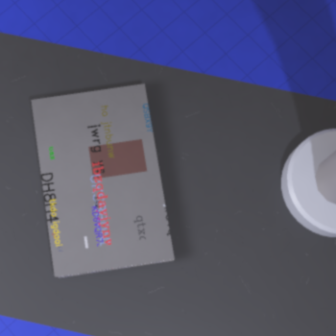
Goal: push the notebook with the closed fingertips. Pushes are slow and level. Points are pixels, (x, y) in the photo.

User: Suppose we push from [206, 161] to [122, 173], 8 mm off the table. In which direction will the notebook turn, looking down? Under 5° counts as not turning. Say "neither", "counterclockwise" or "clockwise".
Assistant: neither

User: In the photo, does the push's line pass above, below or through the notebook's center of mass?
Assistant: Through it

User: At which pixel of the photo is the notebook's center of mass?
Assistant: [101, 179]

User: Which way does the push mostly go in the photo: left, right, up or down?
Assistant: left
